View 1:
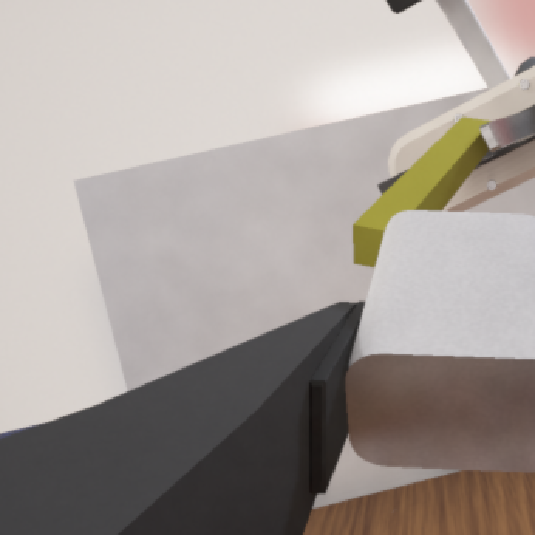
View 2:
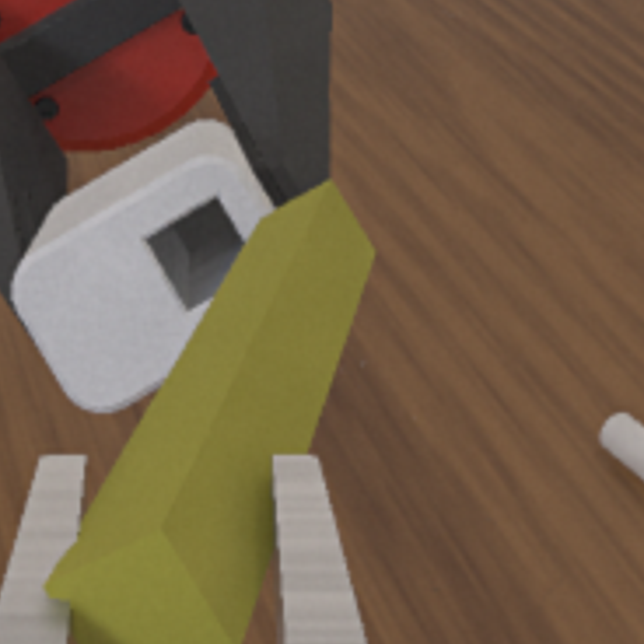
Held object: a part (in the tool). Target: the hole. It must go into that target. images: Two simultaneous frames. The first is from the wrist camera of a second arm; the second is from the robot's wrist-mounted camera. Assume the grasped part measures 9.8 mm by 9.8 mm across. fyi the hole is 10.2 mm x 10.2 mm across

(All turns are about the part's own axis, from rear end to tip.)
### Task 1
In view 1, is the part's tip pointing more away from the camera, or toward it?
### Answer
Toward
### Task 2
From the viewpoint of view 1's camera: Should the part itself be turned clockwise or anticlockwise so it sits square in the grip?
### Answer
Anticlockwise
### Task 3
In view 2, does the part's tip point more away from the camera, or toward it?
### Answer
Away
